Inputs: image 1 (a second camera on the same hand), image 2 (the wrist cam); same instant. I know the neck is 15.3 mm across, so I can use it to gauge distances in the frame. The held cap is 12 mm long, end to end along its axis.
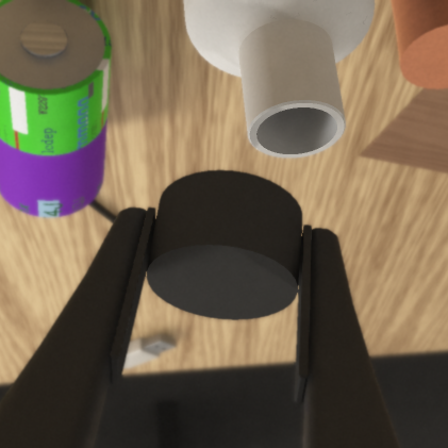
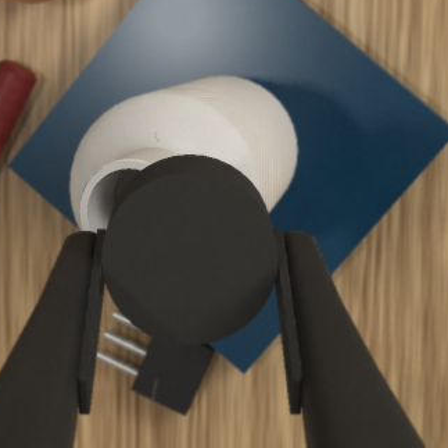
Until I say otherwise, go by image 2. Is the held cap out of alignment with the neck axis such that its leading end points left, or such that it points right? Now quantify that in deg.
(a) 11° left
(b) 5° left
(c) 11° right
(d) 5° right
a
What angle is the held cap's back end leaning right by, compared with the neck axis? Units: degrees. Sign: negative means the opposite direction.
11
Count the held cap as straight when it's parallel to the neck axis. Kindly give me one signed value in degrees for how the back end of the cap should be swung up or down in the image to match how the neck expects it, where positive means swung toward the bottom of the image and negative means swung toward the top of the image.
-4°
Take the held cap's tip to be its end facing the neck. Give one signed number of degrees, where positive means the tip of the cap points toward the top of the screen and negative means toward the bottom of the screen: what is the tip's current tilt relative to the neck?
4
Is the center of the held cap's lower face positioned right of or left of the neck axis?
right
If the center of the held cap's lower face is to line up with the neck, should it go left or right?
left
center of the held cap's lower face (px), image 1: [231, 212]
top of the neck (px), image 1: [297, 131]
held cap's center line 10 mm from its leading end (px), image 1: [224, 271]
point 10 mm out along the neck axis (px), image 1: [305, 187]
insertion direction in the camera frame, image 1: [-0.13, -0.89, 0.44]
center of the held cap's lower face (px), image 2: [190, 234]
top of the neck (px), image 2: [129, 212]
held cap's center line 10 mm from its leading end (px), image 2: [190, 254]
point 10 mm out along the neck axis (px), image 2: [111, 224]
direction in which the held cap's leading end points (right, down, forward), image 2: [0.00, -0.14, 0.99]
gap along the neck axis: 13.7 mm
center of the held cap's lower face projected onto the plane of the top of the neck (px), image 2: [208, 216]
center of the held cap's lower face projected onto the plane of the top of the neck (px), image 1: [223, 133]
